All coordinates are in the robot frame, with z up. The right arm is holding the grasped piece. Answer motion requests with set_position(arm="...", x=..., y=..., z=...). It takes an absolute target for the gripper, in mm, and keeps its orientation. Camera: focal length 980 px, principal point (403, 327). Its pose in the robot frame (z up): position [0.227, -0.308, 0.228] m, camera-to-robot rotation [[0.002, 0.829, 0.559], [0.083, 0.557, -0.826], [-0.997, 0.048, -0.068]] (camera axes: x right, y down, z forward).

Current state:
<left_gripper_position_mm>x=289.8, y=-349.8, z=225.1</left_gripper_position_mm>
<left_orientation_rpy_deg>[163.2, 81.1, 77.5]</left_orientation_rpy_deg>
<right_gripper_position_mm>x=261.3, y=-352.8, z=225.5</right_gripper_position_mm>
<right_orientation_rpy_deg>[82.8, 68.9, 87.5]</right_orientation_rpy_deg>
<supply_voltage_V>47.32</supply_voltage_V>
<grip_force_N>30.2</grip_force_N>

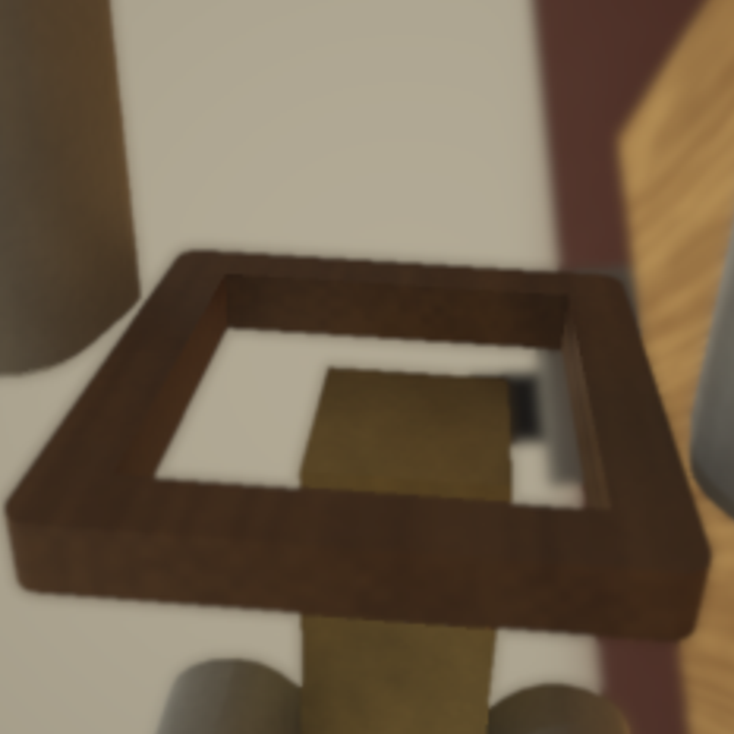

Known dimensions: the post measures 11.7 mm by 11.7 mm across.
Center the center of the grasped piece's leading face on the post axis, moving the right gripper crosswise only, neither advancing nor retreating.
set_position(arm="right", x=261.6, y=-354.2, z=223.4)
